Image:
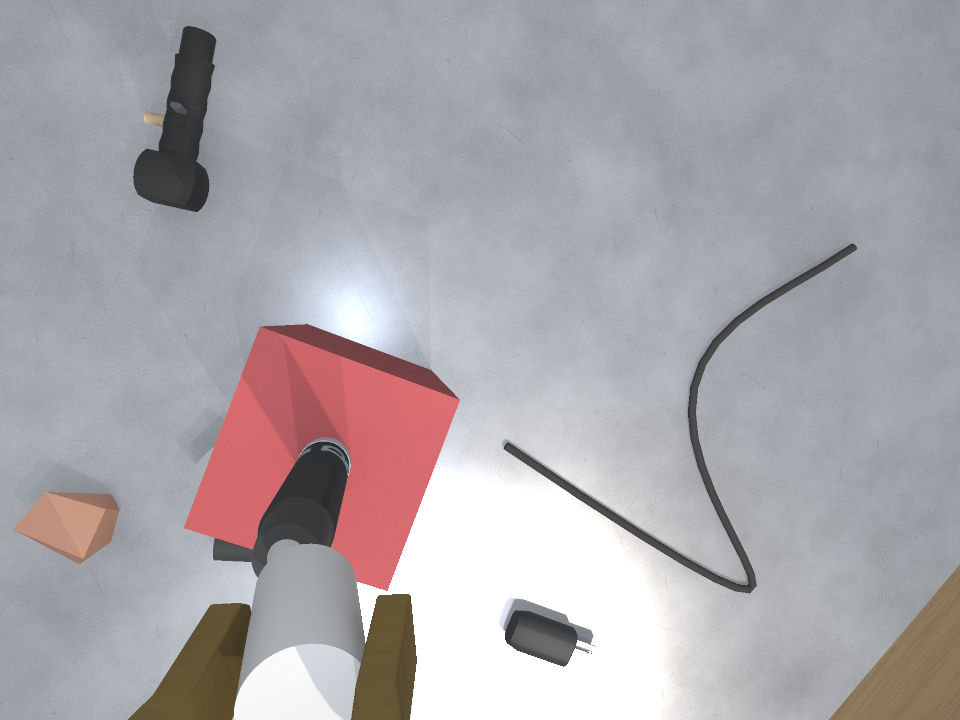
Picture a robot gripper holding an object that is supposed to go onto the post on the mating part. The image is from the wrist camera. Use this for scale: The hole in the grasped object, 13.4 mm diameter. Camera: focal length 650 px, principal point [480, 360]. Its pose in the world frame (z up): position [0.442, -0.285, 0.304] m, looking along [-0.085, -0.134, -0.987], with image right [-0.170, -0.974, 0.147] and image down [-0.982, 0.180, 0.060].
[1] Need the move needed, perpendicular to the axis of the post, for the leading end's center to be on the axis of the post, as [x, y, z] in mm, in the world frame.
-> [2.7, 4.0, 0.0]
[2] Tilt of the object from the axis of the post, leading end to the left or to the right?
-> left
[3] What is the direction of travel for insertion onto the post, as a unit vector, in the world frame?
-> [0.00, 0.00, -1.00]
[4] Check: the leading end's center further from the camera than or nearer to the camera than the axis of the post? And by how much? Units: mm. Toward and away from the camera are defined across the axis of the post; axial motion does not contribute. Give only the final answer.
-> 0.4 mm further
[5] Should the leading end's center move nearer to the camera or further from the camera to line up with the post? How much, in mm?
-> 0.4 mm nearer
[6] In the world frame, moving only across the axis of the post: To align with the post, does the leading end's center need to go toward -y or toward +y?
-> +y
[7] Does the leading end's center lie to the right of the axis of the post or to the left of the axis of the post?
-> right
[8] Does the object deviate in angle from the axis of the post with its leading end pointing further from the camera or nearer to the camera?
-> nearer
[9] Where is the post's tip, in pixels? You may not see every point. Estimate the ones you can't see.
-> [279, 576]
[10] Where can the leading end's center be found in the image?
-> [306, 590]
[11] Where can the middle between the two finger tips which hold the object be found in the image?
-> [317, 625]
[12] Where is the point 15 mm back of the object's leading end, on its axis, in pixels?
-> [306, 642]
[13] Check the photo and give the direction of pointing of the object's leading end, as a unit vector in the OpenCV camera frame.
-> [-0.25, -0.13, 0.96]
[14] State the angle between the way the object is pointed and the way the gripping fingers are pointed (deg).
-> 15
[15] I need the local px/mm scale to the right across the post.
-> 6.4
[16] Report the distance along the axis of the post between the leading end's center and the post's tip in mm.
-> 1.3 mm
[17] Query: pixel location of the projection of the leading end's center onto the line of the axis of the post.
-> [277, 579]
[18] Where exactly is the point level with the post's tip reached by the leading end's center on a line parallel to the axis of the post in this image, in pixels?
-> [307, 586]
